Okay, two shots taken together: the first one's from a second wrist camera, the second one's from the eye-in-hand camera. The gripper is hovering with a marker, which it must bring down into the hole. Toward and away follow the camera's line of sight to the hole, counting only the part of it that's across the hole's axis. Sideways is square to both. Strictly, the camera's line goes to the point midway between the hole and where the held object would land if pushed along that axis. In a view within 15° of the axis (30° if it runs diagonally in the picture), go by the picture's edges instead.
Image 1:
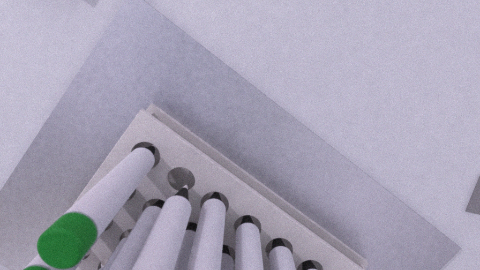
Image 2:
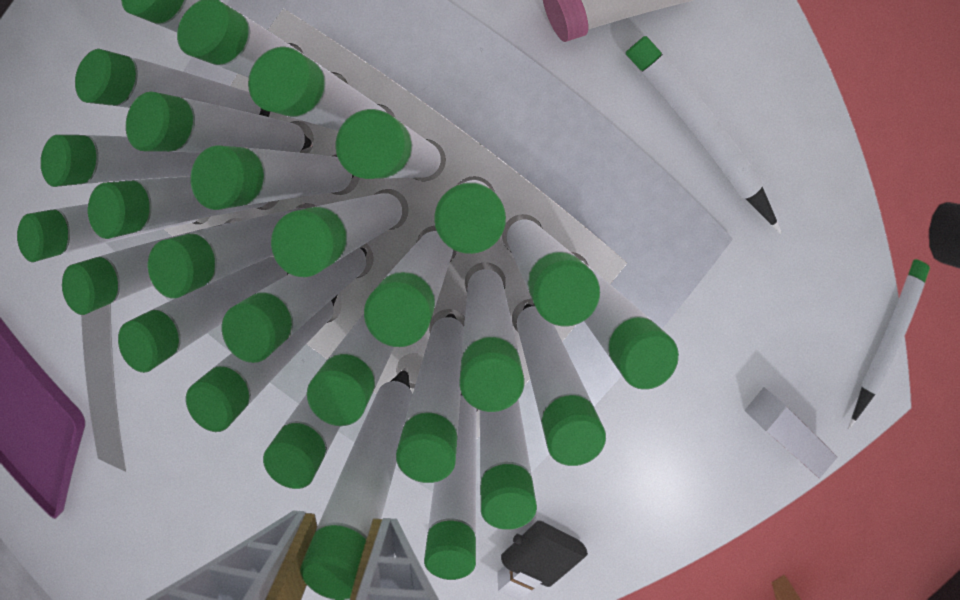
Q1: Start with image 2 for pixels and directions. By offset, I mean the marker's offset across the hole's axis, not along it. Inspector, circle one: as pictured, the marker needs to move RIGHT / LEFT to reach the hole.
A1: Right
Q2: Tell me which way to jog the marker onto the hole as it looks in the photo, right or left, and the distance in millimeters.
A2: Right, 4.3 millimeters
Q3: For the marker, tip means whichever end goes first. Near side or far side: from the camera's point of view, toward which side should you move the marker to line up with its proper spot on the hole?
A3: Far side
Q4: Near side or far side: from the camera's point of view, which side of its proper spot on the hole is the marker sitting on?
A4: Near side
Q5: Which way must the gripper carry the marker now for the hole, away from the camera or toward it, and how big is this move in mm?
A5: Away from the camera, 0.9 mm.
